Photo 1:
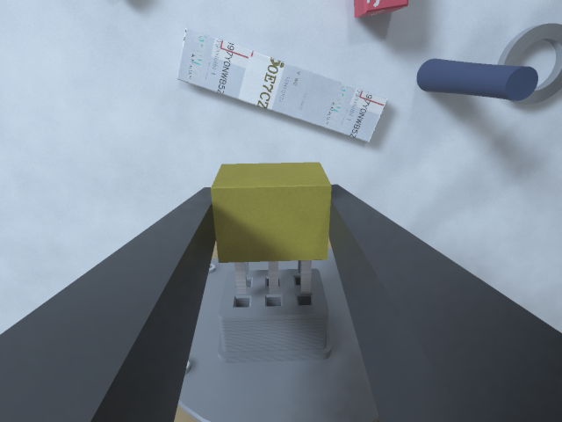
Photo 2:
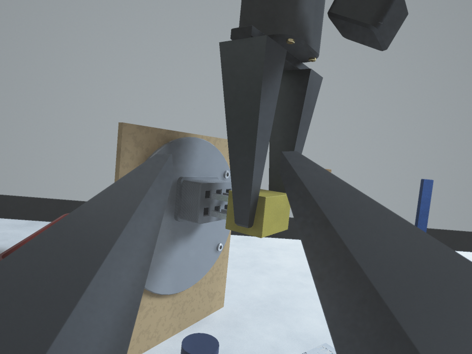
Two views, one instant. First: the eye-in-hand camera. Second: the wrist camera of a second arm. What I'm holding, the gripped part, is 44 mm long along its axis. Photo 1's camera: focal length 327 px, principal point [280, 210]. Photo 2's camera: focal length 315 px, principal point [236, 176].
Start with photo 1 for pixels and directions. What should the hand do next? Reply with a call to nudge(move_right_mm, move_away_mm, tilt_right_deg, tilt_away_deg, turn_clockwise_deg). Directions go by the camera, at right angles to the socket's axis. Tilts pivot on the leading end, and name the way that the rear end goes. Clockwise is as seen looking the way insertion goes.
nudge(-0.1, -0.2, 0, 0, 0)
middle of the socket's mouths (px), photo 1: [273, 290]
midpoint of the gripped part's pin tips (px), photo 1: [273, 279]
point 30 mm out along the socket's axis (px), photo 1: [271, 223]
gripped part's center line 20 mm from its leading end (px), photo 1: [272, 235]
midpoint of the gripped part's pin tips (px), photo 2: [223, 203]
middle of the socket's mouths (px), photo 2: [218, 201]
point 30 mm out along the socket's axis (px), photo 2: [252, 209]
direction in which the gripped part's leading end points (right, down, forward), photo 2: [-0.82, -0.12, 0.56]
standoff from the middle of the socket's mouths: 4.9 mm
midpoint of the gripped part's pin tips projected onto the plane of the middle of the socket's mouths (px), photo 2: [217, 202]
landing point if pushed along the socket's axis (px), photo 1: [273, 289]
